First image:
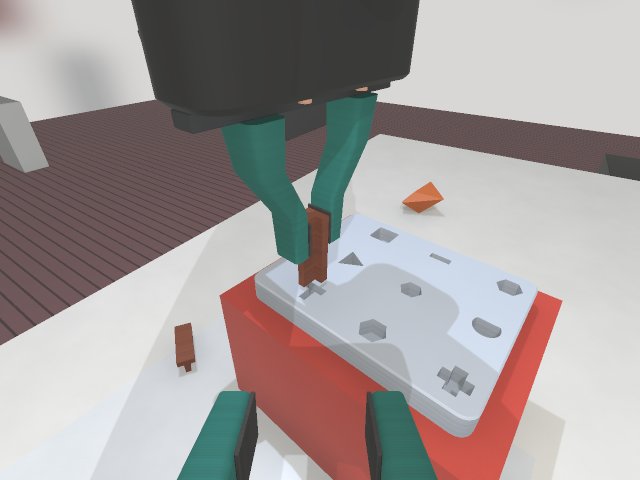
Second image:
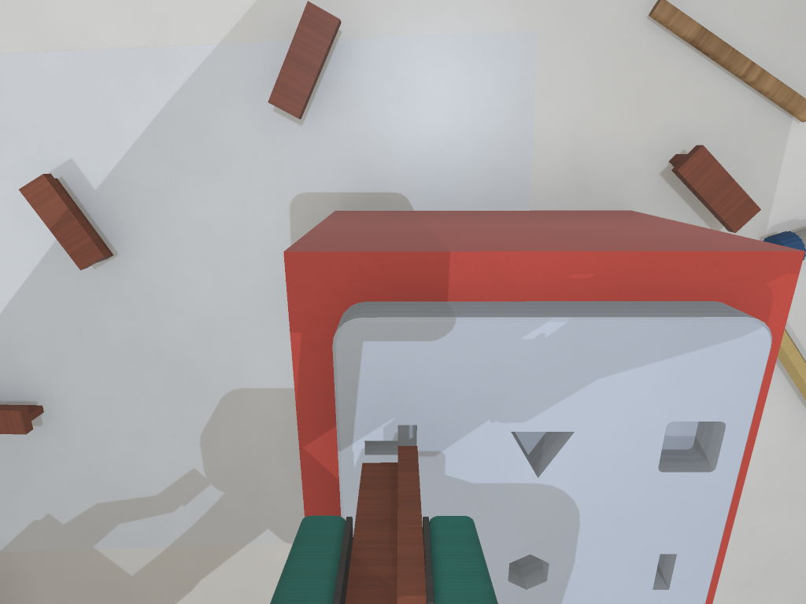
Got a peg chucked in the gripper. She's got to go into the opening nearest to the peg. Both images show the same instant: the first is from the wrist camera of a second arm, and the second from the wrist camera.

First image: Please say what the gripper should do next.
It's lined up and straight, so guide it straight in.
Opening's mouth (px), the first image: (309, 291)
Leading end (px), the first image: (309, 279)
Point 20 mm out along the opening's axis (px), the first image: (309, 264)
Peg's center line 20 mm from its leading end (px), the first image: (309, 250)
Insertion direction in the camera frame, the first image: [-0.01, 0.84, 0.54]
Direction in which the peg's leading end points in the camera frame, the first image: [-0.02, 0.84, 0.54]
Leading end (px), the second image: (389, 469)
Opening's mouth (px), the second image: (390, 447)
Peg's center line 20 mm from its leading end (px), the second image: (388, 531)
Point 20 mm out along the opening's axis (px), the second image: (388, 500)
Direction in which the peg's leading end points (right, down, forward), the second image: [-0.01, -0.30, 0.95]
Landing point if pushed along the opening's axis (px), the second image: (390, 447)
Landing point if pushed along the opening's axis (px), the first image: (309, 291)

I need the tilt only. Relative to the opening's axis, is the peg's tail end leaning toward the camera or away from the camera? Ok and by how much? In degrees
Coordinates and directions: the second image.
0°
